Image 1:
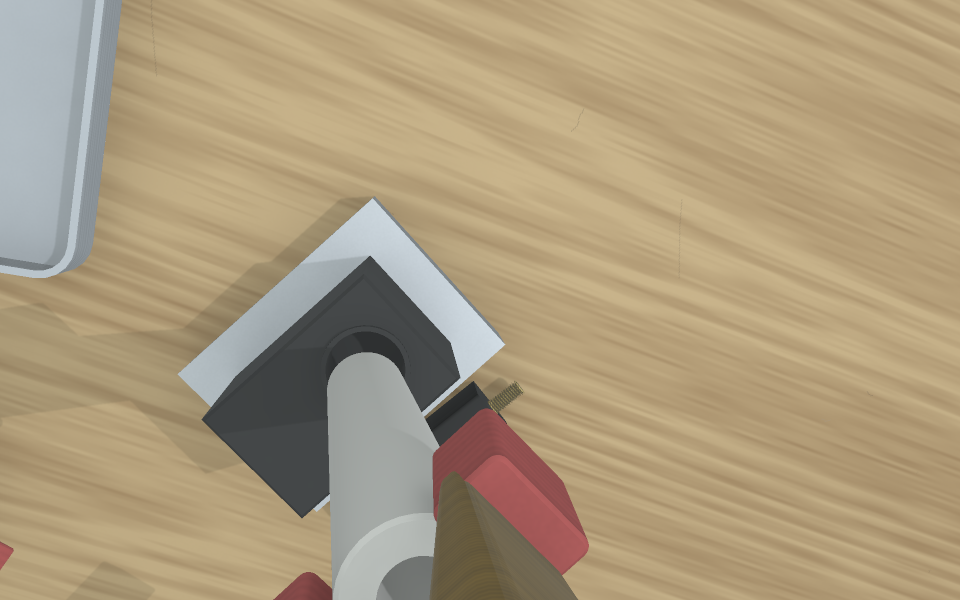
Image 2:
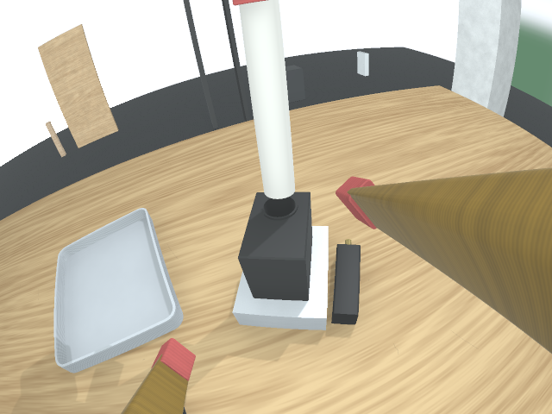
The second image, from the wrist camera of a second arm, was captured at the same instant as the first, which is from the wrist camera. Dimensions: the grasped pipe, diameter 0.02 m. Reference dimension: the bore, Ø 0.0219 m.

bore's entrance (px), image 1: (365,370)
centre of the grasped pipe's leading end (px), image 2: (279,190)
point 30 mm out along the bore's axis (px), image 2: (273,169)
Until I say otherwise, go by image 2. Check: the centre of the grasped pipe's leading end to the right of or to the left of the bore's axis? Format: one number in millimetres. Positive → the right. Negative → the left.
2
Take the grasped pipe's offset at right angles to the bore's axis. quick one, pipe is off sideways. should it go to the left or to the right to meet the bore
to the left
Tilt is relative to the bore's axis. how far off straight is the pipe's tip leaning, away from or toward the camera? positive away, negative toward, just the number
-6°
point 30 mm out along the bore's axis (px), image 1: (360,399)
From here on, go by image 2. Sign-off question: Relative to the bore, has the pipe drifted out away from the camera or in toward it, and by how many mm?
In toward the camera, 1 mm
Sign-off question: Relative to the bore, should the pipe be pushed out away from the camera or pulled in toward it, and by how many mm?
Out away from the camera, 1 mm
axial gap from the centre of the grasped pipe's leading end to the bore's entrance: 14 mm
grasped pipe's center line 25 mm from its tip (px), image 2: (275,154)
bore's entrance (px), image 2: (279,205)
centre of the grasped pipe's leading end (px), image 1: (366,390)
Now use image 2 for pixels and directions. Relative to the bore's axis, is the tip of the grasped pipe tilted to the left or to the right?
left
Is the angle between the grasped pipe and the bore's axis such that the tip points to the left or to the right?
left
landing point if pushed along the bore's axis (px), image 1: (368,377)
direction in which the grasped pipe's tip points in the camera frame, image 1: [-0.18, -0.09, 0.98]
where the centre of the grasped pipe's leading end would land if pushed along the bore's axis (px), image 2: (282,206)
